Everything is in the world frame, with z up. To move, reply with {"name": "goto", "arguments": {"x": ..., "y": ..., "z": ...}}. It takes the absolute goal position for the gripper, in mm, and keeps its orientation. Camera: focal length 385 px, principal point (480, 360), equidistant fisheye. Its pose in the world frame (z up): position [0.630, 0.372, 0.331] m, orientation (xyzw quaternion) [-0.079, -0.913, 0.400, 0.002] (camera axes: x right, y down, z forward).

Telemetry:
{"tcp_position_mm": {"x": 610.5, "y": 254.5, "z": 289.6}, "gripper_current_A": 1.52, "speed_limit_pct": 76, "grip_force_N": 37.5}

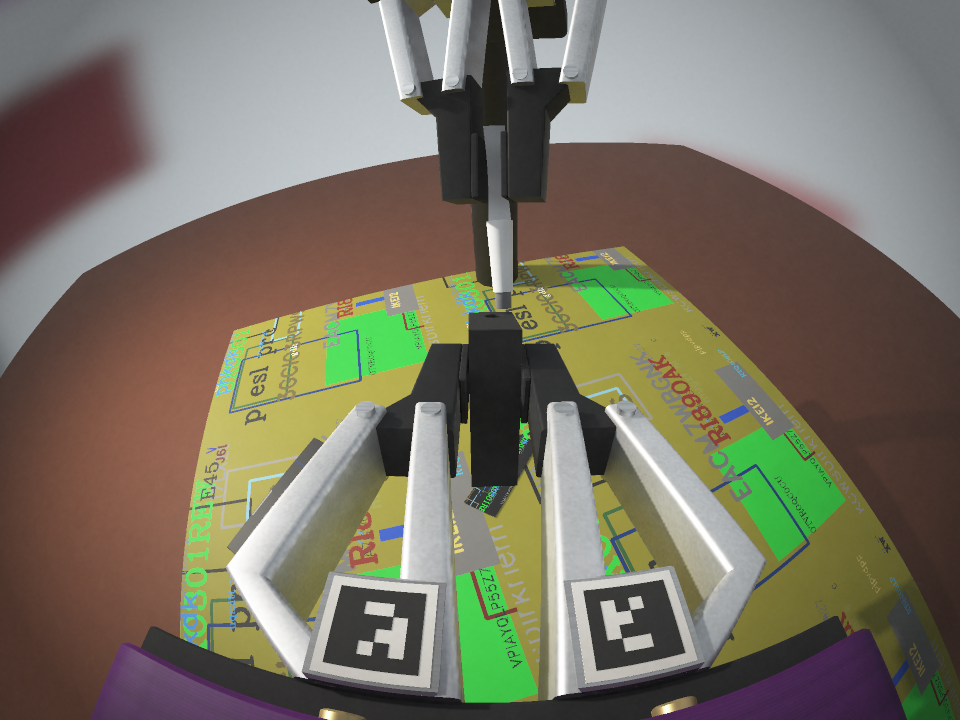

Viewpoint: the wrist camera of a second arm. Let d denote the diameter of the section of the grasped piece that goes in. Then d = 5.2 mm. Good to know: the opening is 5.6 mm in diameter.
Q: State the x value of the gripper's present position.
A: 610.5
